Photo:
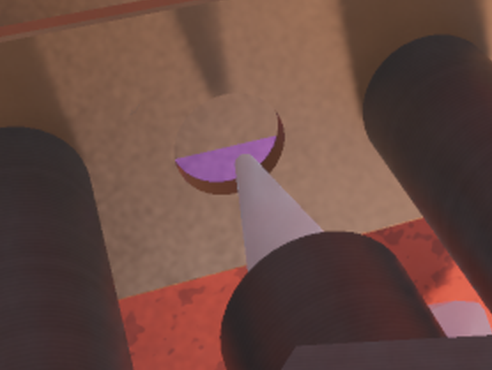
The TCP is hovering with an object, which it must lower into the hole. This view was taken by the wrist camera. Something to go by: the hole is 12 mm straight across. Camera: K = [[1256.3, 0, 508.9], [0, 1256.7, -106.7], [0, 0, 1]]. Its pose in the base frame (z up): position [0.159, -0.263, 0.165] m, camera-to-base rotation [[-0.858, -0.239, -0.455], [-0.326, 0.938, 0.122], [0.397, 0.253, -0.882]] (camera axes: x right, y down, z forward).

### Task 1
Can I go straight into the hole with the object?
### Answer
Yes. It's lined up and straight, so slide it straight in.
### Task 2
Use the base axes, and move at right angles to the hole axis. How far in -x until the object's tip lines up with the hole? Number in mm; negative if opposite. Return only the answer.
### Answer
-0.4
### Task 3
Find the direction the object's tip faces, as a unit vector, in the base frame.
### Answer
[-0.01, 0.01, -1.00]
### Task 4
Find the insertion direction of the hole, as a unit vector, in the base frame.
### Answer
[0.00, 0.00, -1.00]
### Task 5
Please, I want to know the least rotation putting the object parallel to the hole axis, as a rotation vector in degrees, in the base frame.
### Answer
[0, -1, 0]
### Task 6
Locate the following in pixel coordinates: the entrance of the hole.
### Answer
[230, 144]
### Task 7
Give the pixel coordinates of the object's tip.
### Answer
[244, 162]
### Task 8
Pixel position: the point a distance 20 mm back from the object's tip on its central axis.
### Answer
[289, 257]
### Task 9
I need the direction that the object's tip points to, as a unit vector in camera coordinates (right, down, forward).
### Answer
[-0.39, -0.24, 0.89]
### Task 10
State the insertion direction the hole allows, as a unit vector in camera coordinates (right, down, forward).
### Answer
[-0.40, -0.25, 0.88]
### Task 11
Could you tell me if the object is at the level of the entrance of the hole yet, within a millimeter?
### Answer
no
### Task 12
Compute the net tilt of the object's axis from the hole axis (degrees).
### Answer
1
